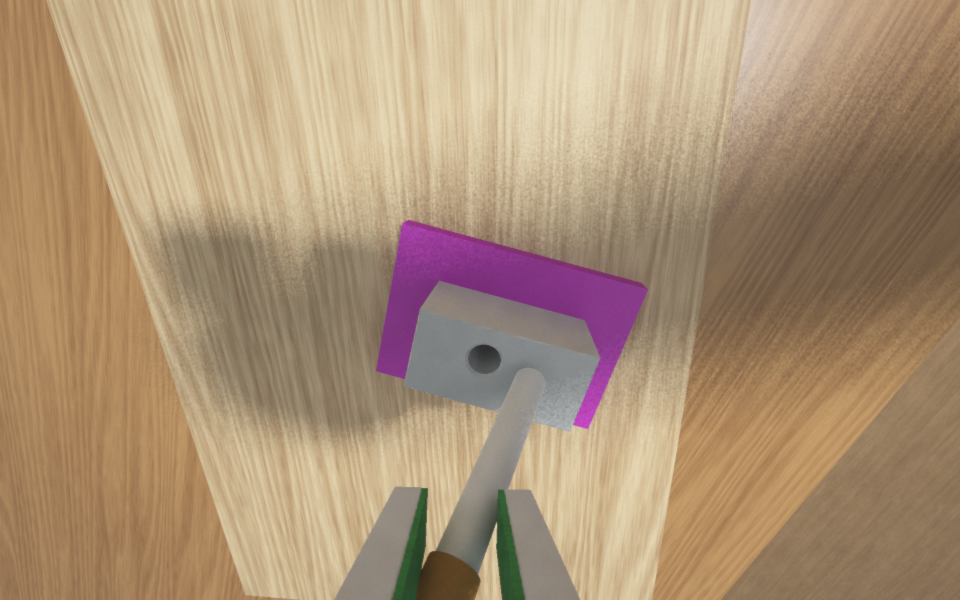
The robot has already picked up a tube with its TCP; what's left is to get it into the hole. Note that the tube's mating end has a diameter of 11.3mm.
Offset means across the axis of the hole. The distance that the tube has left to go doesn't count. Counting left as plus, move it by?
17.6 mm
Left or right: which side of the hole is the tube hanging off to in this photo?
right
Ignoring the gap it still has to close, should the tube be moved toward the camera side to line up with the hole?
Yes
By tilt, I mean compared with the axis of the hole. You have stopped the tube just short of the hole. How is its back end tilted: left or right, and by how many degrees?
Left, 16°
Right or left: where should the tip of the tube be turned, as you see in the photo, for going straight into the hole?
left
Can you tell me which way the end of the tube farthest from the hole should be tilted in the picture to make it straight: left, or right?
Right
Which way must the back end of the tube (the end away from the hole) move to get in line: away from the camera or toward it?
Toward it
